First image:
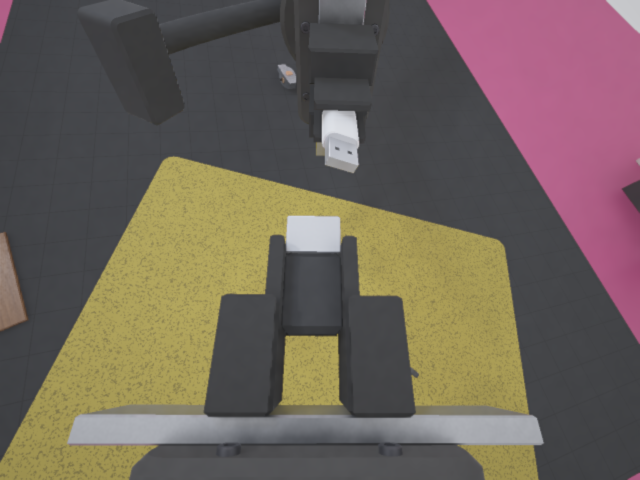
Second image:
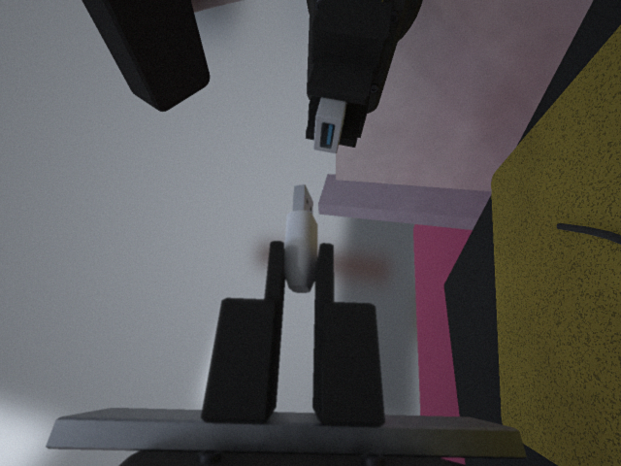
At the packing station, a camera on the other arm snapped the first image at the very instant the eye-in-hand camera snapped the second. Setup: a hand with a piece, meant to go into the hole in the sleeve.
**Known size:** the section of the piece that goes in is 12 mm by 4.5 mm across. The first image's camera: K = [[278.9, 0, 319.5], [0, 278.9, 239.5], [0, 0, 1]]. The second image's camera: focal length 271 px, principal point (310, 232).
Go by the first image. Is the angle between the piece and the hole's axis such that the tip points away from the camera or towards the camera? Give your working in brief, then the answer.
Tip at (341, 165)
30 mm back along its center line: (339, 119)
If it were straight, that would be at (339, 108)
The difference has a component of 10.0 px away from the camera
At about 1.93 px/mm, that's 10.0 / 1.93 = 5.2 mm
Its tail end leans asin(5.2 / 30) = 10° that way, so its tip points towards the camera
So: towards

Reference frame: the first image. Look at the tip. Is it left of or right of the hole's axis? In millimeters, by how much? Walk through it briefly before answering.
Tip at (341, 165), hole at (313, 222)
Gap along the axis ≈ 22.5 mm
Pushed straight in, it lands at (343, 217)
Its miss has a component of 29.9 px right
Scale that way ≈ 2.87 px/mm
Offset = 29.9 / 2.87 = 10.4 mm
So: right, 10.4 mm

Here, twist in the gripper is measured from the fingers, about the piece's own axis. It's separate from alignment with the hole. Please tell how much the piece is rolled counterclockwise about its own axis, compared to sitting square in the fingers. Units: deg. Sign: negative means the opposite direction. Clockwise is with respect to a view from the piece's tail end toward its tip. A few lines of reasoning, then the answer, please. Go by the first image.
Across its tip, its midline runs from (326, 160) to (356, 169)
Square in the fingers, that would run from (325, 164) to (357, 165)
So it's rolled about 18° counterclockwise
So: 18

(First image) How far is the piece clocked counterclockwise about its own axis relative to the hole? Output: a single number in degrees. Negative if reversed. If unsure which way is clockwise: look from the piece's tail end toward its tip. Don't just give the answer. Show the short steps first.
Across its tip, its midline runs from (326, 160) to (356, 169)
Matched to the hole, that would run from (325, 164) to (357, 165)
So it's rolled about 18° counterclockwise
So: 18

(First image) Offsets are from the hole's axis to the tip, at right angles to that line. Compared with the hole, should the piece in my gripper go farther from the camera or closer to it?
It should go farther from the camera.
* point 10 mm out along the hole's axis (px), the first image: (314, 199)
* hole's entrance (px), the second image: (326, 136)
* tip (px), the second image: (304, 193)
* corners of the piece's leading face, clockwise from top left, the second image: (293, 185), (305, 183), (313, 201), (303, 202)
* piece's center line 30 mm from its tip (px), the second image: (300, 265)
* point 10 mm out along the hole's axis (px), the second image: (322, 154)
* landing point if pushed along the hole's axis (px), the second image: (314, 152)

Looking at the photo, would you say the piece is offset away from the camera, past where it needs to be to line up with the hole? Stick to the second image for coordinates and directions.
Yes

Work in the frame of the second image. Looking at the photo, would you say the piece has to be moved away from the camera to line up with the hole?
No
